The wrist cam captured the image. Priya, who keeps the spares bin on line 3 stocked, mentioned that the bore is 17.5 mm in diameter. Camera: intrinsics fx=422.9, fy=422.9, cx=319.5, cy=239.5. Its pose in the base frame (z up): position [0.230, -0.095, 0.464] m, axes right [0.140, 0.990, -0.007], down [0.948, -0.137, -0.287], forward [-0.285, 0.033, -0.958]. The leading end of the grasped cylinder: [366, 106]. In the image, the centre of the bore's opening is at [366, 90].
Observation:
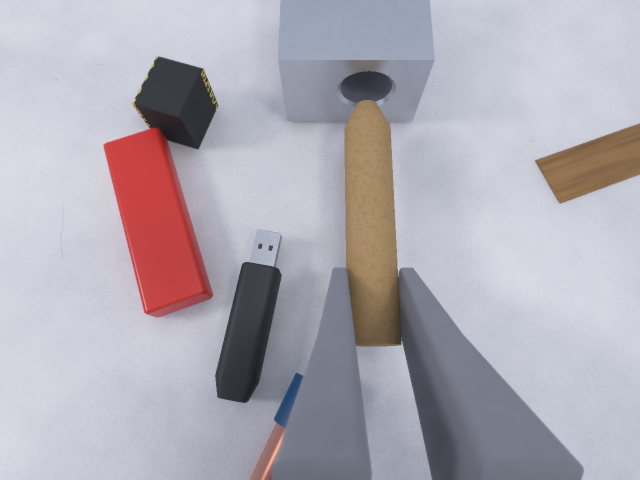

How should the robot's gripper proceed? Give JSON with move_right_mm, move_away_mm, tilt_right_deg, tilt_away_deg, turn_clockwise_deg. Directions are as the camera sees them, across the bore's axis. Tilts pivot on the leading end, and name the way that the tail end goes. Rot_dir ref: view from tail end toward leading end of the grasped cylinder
{"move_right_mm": 0.0, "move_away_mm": 0.0, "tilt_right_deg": 0, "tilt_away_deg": 0, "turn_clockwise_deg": 0}

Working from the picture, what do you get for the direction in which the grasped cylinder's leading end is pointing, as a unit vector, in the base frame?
[-0.99, 0.15, -0.01]

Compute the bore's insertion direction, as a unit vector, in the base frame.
[-0.99, 0.15, 0.00]

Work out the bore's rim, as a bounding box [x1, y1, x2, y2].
[340, 73, 392, 106]

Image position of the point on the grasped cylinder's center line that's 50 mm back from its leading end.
[371, 250]

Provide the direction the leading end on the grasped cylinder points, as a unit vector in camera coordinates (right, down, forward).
[0.00, -0.96, 0.29]

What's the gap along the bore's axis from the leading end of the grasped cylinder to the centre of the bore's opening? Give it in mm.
6.0 mm

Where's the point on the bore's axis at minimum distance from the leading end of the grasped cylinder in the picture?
[366, 106]

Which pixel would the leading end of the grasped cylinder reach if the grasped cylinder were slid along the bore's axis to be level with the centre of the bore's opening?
[366, 90]

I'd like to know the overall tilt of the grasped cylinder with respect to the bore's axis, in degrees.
0 deg
